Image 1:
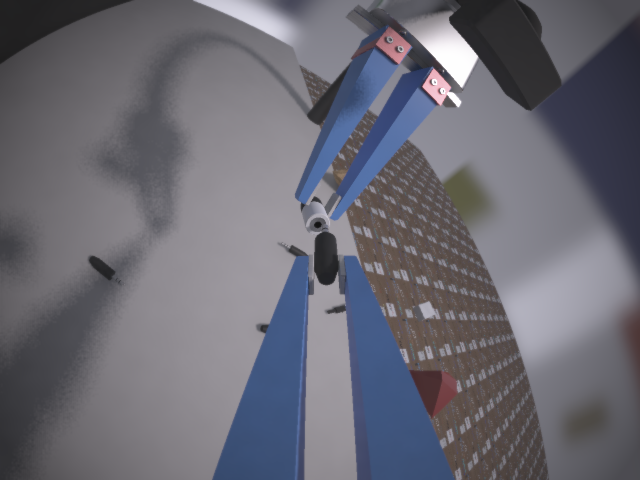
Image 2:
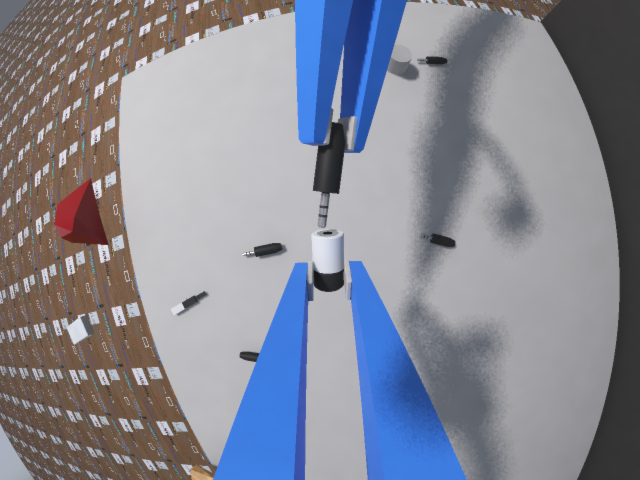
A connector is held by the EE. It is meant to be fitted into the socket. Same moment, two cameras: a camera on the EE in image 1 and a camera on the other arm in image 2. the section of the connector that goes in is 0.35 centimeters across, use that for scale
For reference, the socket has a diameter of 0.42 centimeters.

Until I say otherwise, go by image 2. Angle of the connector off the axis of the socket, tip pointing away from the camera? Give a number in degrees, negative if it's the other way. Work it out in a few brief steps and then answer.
If it were straight, the connector would be seen about 75° from end-on
It's seen about 81° from end-on
Its back end leans 81 - 75 = 6° farther from the camera, so its tip points closer to the camera
Answer: -6
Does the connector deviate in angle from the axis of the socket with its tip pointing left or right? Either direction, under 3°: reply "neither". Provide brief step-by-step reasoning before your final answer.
Tip at (321, 227)
30 mm back along its center line: (330, 151)
If it were straight, that would be at (319, 150)
The difference has a component of 11.7 px right
At about 2.63 px/mm, that's 11.7 / 2.63 = 4.4 mm
Its back end leans asin(4.4 / 30) = 8° that way, so its tip points left
Answer: Left
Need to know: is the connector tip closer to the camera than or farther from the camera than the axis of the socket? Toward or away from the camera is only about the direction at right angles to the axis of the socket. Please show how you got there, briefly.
Image 2: tip at (321, 227), socket at (327, 233)
Image 1: tip at (325, 226), socket at (317, 224)
Let g be the gap along the axis, d the offset away from image 2's camera, and s the offset to the right in image 2
s ≈ -2.4 mm
In image 2 it looks 2.4 mm out along the axis: 0.96 g + 0.28 d = 2.4
In image 1 it looks 3.2 mm across the axis (right is positive): -0.79 d - 0.62 s = 3.2
Solving: g = 3.1 mm, d = -2.2 mm
Answer: Closer
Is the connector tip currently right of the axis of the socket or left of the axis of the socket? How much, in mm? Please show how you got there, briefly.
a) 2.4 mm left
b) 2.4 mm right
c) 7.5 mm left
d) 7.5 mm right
Tip at (321, 227), socket at (327, 233)
Gap along the axis ≈ 3.2 mm
Pushed straight in, it lands at (321, 234)
Its miss has a component of 5.9 px left
Scale that way ≈ 2.48 px/mm
Offset = 5.9 / 2.48 = 2.4 mm
Answer: a
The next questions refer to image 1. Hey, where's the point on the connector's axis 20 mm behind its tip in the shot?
(325, 248)
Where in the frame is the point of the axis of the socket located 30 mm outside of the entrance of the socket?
(329, 258)
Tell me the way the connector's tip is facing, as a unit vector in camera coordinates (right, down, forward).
[-0.01, -0.57, 0.82]
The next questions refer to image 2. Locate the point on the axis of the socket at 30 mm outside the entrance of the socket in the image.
(325, 158)
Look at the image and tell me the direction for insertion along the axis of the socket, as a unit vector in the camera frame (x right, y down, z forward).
[0.03, 0.94, 0.34]
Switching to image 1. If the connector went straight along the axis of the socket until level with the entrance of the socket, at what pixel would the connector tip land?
(323, 223)
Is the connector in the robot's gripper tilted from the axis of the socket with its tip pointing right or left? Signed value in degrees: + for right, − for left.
+10
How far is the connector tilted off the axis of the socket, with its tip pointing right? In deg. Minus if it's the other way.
+10
